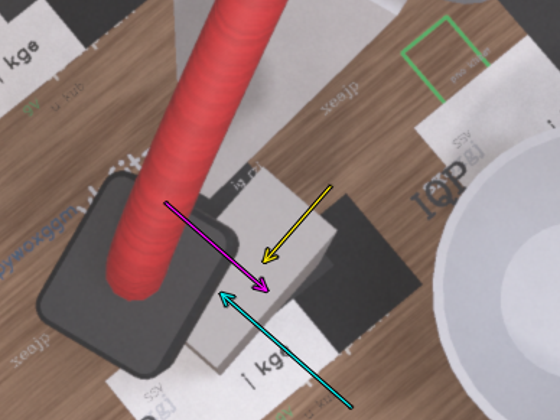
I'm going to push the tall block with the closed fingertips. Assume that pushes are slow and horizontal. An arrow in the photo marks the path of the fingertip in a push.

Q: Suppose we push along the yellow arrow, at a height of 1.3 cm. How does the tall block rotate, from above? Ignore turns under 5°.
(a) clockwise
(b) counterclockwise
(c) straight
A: c
